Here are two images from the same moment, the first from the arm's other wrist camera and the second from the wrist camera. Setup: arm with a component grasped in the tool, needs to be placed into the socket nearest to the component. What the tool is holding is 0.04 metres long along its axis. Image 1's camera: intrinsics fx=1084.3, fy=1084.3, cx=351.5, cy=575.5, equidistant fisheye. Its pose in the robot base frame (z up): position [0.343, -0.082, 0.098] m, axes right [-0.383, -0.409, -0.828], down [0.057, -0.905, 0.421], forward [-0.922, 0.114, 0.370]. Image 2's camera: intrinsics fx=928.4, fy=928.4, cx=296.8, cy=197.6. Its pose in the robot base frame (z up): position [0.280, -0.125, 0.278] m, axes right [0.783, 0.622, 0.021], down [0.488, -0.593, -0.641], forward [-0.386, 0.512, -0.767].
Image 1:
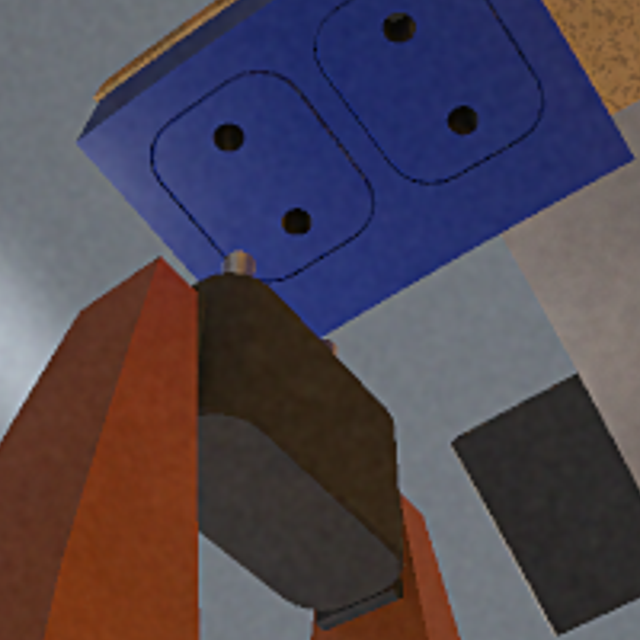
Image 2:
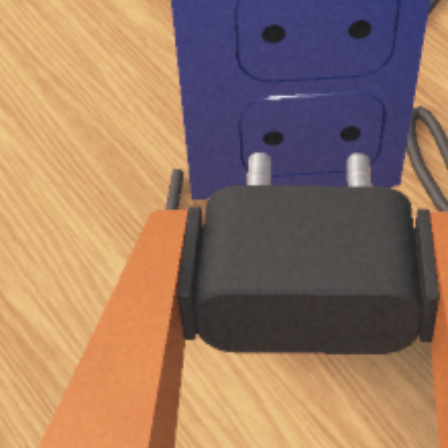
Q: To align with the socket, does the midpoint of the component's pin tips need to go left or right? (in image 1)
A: Left
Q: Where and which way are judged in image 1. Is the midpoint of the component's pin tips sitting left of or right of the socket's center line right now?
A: Right
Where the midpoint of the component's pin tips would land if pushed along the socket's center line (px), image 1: (288, 202)
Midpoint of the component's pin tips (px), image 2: (309, 159)
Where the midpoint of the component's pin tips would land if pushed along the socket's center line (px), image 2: (290, 37)
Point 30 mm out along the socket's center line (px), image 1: (254, 260)
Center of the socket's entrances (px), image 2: (317, 31)
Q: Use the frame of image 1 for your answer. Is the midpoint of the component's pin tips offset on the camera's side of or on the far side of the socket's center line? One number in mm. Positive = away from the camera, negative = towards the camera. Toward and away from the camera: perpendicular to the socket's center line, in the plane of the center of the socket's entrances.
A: 4
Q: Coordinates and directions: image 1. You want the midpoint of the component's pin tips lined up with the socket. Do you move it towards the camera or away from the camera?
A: Towards
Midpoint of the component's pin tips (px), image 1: (282, 306)
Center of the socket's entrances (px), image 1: (263, 180)
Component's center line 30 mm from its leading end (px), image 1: (275, 459)
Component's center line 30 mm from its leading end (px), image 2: (308, 278)
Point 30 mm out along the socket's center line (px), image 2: (334, 130)
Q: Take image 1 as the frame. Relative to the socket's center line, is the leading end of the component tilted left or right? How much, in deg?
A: Left, 0.6°
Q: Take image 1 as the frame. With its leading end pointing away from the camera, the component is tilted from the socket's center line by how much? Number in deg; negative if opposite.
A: -8.4
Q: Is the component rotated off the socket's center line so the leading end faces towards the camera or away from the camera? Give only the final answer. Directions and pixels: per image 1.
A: Towards
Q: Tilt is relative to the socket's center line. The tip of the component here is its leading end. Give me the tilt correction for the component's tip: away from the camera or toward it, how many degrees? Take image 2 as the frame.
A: Toward the camera, 6.0°
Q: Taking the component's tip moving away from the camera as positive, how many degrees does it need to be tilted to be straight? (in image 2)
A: -6.0°
